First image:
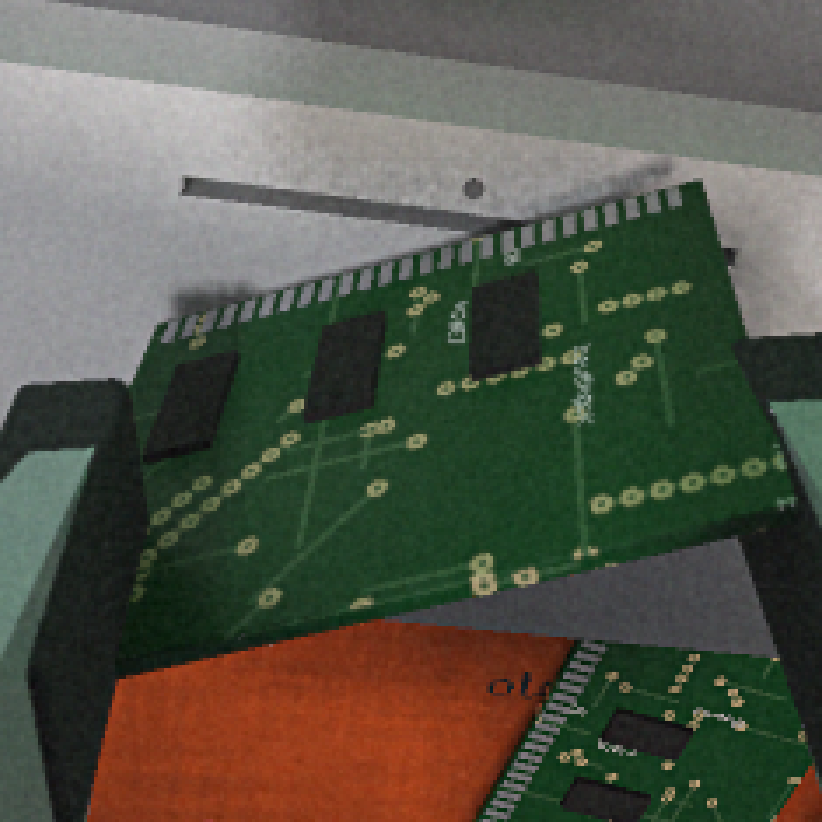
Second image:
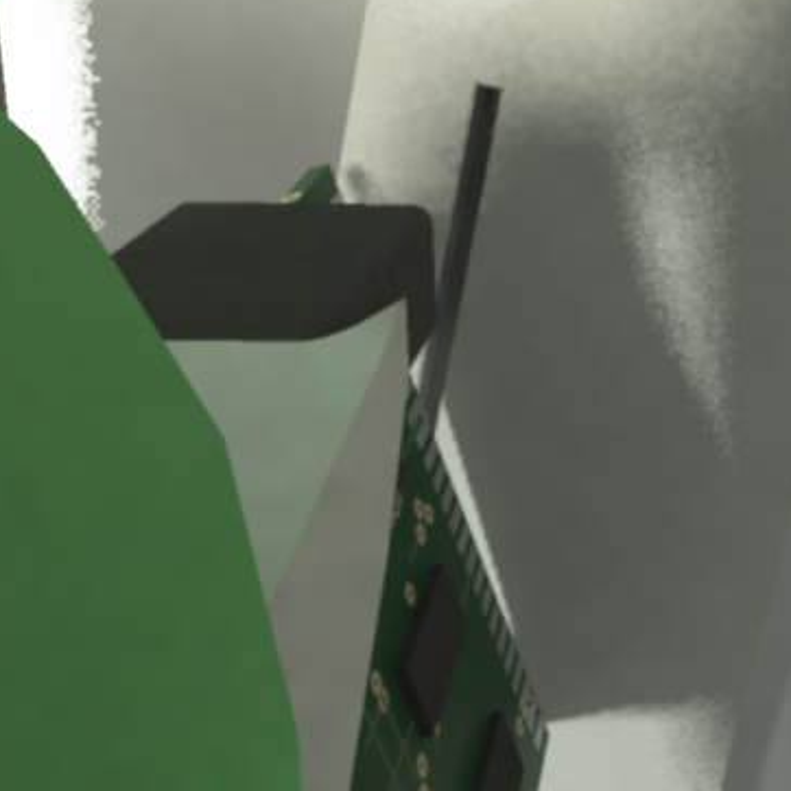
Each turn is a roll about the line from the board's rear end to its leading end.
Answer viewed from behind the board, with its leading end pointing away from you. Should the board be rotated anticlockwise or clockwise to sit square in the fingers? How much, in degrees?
Clockwise, 16°

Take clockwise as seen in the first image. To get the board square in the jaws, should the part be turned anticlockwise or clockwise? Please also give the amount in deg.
Clockwise, 16°

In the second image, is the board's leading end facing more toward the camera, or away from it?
Away
